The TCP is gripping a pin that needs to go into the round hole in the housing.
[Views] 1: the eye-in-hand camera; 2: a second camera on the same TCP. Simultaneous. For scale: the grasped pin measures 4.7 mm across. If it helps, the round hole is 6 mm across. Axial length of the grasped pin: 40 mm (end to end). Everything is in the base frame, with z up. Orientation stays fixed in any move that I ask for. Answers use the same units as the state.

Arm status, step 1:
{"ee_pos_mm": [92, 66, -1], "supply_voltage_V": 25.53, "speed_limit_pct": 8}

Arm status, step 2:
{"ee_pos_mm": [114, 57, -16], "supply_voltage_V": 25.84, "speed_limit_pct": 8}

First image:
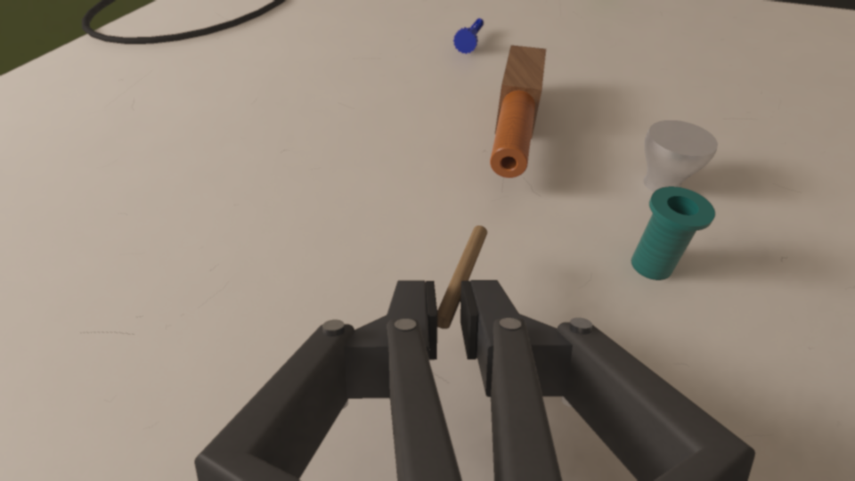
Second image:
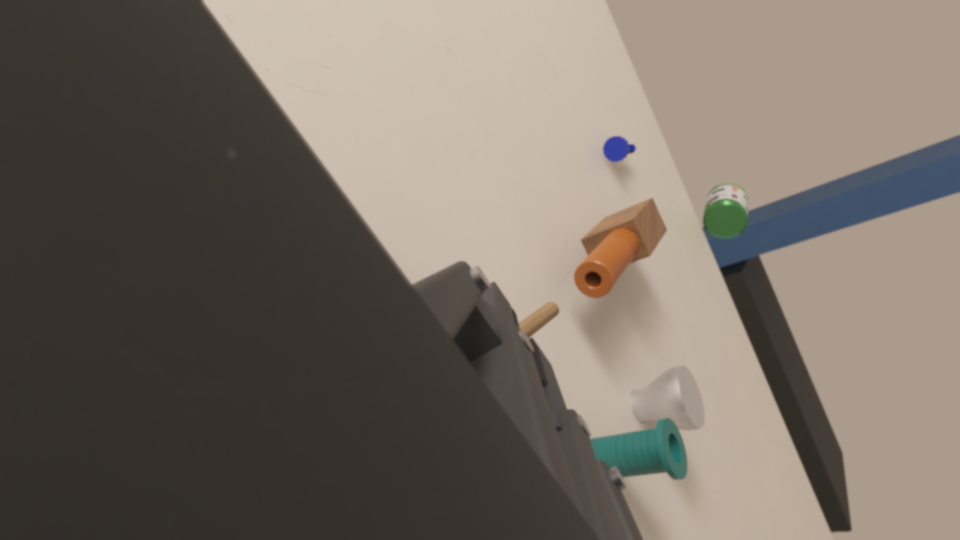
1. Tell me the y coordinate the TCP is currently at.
57 mm
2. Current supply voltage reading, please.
25.84 V
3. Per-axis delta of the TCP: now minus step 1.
[22, -9, -15]
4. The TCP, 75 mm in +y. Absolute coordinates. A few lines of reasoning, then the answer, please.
Now at [114, 57, -16]
Move by [0, 75, 0]
x: 114 + 0 = 114
y: 57 + 75 = 132
z: -16 + 0 = -16
Answer: [114, 132, -16]
